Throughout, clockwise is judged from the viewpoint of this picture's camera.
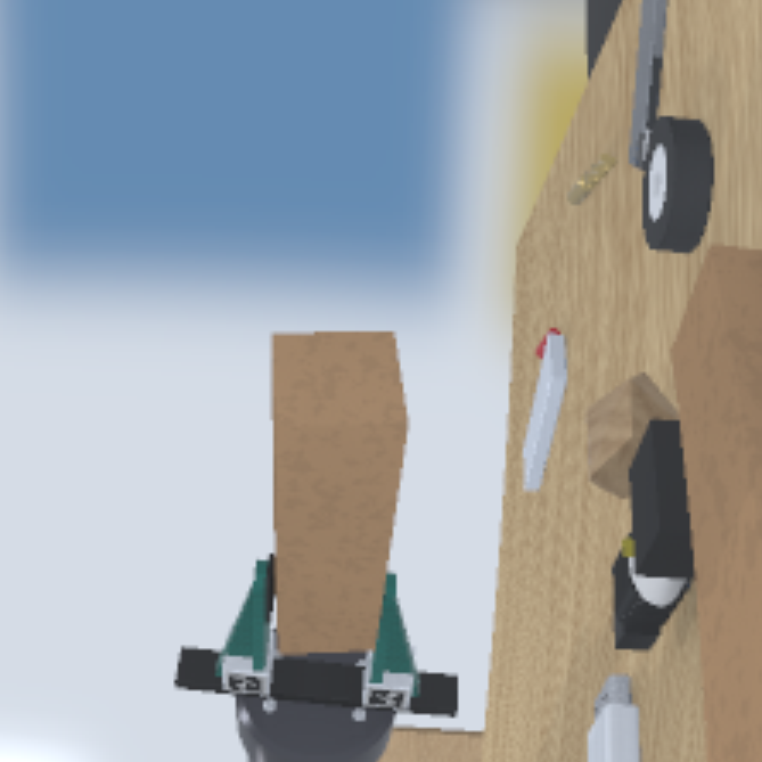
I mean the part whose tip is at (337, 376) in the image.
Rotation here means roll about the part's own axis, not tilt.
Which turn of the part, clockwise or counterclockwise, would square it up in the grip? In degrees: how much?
Clockwise, 9 degrees

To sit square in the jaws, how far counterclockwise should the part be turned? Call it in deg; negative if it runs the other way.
-9
